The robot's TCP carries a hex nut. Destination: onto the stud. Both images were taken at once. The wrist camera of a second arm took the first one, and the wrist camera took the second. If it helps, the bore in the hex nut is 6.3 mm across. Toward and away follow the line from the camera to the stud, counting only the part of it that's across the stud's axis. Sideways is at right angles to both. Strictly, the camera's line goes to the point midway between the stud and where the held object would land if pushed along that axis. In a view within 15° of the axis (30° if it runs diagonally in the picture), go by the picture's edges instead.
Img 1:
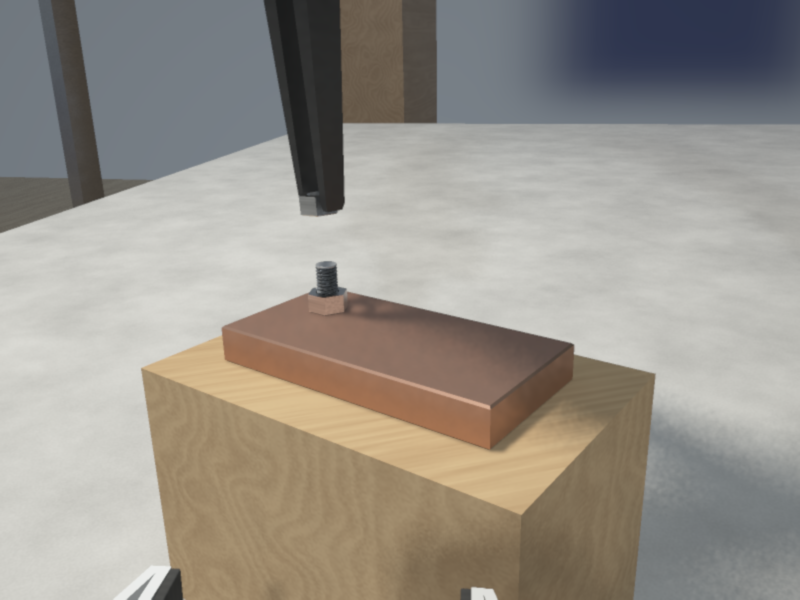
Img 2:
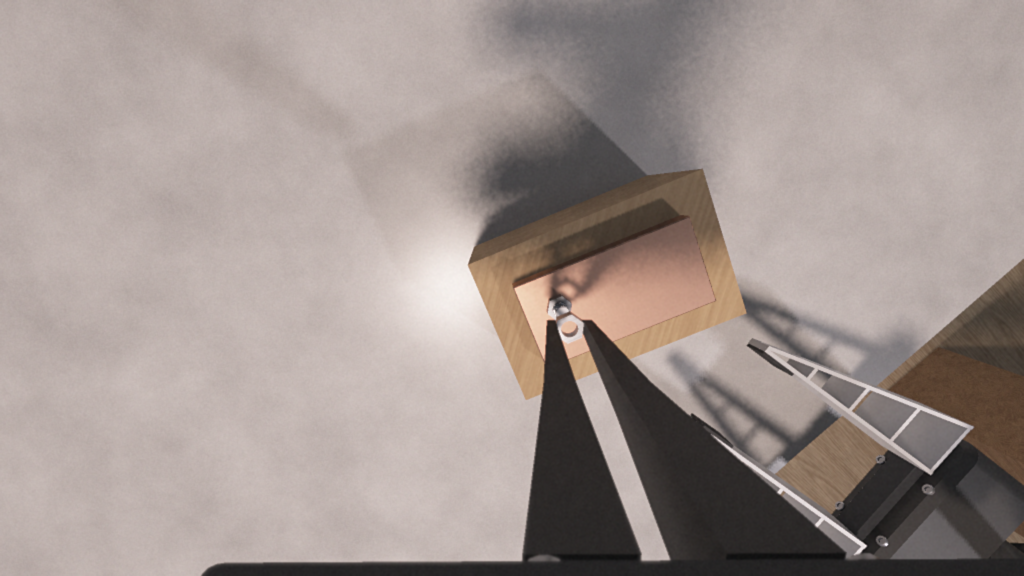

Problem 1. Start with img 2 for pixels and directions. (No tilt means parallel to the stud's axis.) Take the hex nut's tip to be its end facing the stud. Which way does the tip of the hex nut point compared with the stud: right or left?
Right

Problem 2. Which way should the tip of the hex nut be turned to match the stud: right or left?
Left
